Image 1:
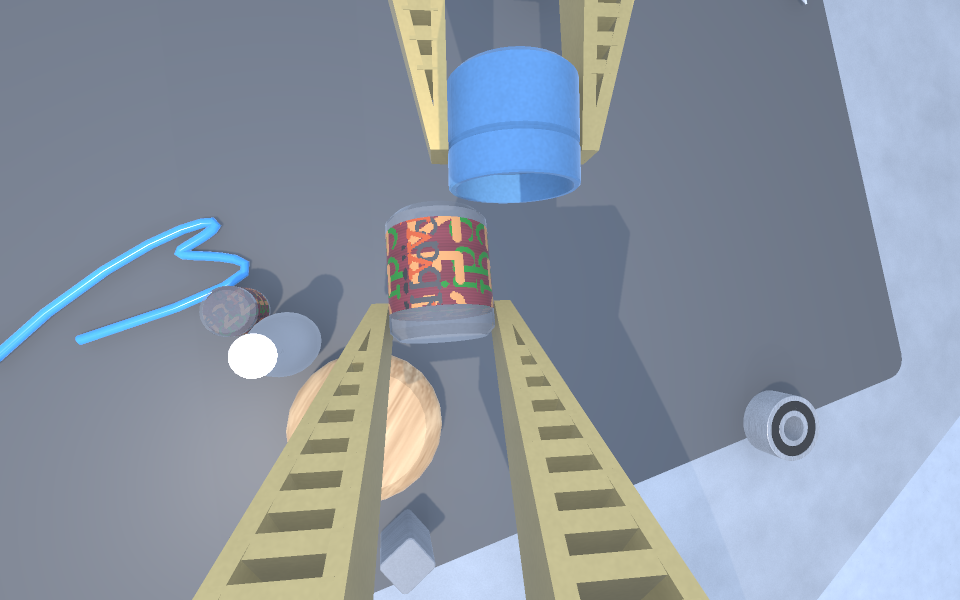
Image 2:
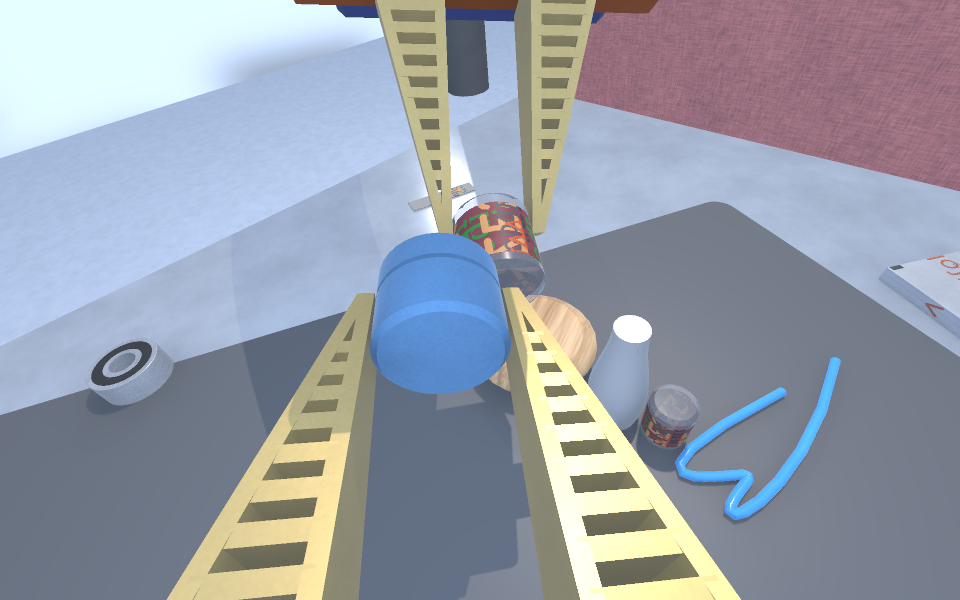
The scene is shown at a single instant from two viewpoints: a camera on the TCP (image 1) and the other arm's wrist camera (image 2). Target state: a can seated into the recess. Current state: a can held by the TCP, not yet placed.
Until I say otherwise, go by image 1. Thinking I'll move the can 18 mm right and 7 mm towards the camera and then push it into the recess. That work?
No. Swing the can's rear end 3.1° left and 11.3° away from the camera, pivoting on its leading end. Then make that move, and slide it straight in.
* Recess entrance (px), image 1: [514, 189]
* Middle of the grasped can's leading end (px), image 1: [435, 217]
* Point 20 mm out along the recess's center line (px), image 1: [516, 279]
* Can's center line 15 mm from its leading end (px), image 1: [439, 278]
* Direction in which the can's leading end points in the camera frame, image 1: [-0.08, -0.98, 0.17]
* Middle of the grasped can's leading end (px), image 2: [504, 293]
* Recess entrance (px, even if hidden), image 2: [438, 281]
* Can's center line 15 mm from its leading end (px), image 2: [495, 252]
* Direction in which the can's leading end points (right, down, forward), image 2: [0.13, 0.81, -0.57]
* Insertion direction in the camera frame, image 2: [0.10, 0.68, -0.73]
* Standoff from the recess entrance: 4 mm
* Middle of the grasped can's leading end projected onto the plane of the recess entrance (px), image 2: [506, 304]
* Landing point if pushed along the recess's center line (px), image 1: [435, 199]
